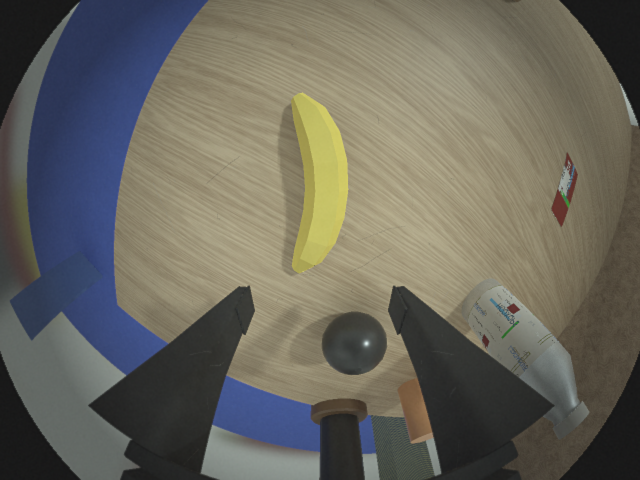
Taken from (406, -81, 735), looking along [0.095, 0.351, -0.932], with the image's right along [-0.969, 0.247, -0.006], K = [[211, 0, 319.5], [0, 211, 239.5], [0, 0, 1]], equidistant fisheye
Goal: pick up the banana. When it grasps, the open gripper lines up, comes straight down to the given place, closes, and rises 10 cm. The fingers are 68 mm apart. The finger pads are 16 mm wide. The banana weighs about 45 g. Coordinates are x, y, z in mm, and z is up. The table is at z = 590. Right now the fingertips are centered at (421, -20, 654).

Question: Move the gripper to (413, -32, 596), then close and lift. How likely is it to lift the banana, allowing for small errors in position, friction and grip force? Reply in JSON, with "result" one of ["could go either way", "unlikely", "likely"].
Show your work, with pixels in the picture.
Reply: Open fingertips: (280, 233) and (376, 233)
Their height above the table: 6 mm
Way in: clear.
The fingers overlap it by 17 mm from their tips.
Width at the pads: 28 mm
Once gripped, the pads press on it about 5° from head-on.
Weight: about 45 g
Center of mass: (319, 188), 32 mm horizontally from the middle of where it's gripped
The pads can hold that.
Answer: {"result": "likely"}
